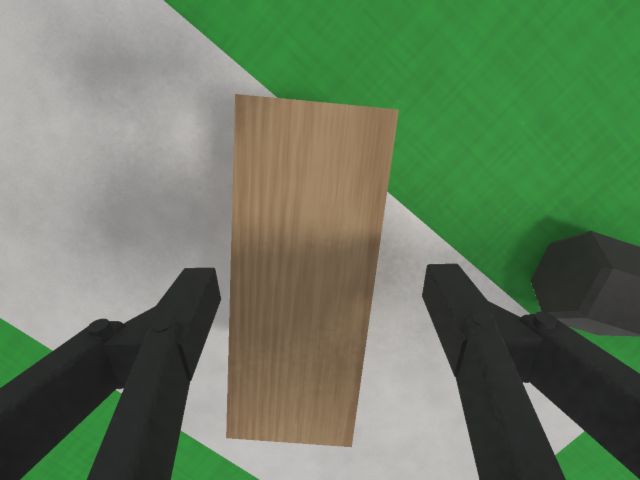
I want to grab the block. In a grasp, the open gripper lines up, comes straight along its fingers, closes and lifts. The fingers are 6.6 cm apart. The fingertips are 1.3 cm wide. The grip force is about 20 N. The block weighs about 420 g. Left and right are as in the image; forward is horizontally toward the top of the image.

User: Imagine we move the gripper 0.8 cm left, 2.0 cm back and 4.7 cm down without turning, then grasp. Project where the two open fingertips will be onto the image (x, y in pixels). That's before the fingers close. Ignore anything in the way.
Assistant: (232, 285) and (375, 283)

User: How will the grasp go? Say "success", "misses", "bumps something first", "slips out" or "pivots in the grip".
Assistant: success

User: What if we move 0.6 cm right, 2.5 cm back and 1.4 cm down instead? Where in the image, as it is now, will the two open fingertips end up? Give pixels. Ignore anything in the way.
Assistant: (250, 331) and (425, 329)

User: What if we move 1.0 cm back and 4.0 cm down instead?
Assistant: (245, 271) and (396, 268)

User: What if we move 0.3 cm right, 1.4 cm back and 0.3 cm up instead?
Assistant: (228, 329) and (434, 326)

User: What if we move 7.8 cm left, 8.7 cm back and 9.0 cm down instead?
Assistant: (143, 359) and (248, 357)

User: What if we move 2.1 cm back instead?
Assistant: (223, 342) and (419, 339)

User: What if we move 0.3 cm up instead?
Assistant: (215, 288) and (426, 284)

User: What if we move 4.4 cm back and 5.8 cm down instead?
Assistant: (255, 321) and (385, 319)

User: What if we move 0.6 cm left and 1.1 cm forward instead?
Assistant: (197, 250) and (408, 247)
